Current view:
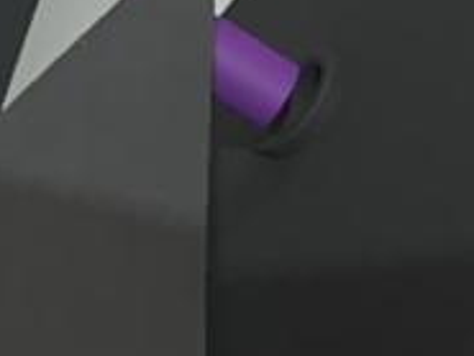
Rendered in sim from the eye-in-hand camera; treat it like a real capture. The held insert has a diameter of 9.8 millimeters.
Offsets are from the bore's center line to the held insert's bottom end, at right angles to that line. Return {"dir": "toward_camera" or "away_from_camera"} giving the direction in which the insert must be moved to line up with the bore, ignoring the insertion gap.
{"dir": "away_from_camera"}
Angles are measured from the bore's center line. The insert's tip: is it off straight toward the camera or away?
Toward, by 13°.
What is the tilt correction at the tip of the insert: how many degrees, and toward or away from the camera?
13° away from the camera
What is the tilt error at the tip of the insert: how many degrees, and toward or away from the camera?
13° toward the camera
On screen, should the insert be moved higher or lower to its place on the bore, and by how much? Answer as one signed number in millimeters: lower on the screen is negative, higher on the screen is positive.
+1.0 mm
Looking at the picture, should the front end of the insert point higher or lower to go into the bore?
lower
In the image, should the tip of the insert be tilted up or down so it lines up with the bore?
down
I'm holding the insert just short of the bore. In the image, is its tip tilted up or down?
Up
